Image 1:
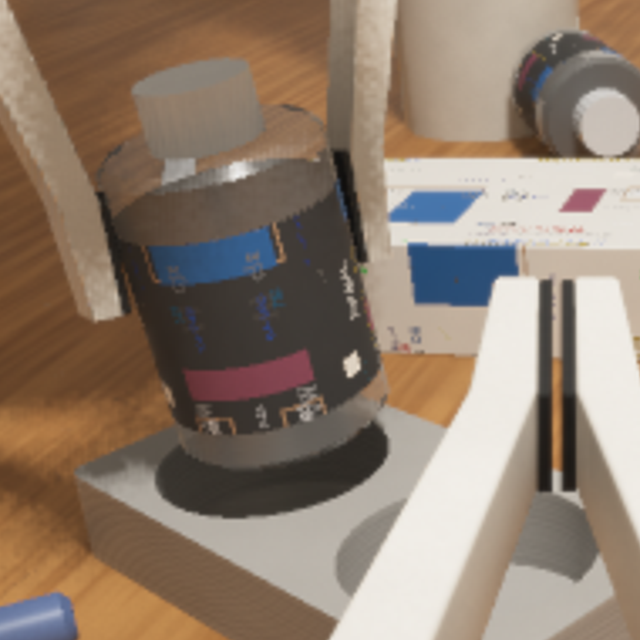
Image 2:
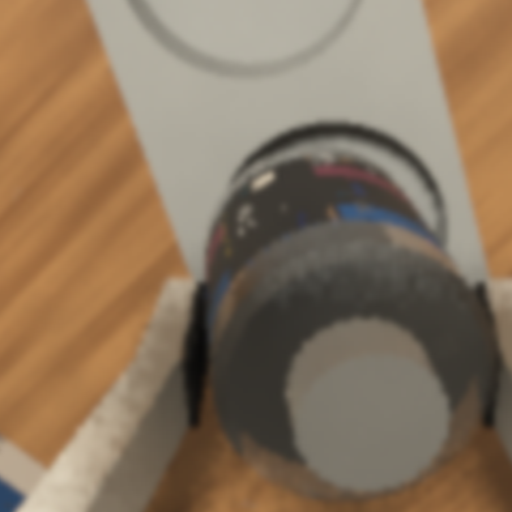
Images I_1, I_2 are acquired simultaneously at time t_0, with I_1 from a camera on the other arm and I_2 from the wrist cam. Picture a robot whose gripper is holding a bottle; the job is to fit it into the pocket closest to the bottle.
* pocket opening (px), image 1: [273, 459]
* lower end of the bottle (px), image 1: [287, 418]
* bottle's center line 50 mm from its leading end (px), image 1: [222, 188]
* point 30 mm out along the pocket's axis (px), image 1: [250, 323]
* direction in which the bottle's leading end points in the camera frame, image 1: [0.16, 0.88, 0.45]
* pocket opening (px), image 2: [332, 236]
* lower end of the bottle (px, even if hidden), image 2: [312, 250]
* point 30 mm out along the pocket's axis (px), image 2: [337, 290]
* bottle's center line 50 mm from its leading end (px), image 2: [349, 357]
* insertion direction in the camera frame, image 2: [-0.04, -0.41, 0.91]
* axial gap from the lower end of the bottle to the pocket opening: 7.9 mm
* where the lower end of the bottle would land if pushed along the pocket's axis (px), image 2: [311, 237]
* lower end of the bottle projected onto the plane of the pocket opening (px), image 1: [292, 453]
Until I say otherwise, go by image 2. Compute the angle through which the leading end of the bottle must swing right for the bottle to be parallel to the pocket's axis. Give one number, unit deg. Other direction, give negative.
6
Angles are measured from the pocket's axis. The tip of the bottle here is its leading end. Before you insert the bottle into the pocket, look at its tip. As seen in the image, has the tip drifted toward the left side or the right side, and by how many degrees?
The left side, 6 degrees
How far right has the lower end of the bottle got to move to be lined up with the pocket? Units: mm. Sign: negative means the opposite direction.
4.3
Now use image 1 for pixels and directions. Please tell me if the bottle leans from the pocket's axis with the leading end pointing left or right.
right
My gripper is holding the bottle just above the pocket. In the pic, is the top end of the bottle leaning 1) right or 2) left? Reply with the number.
2
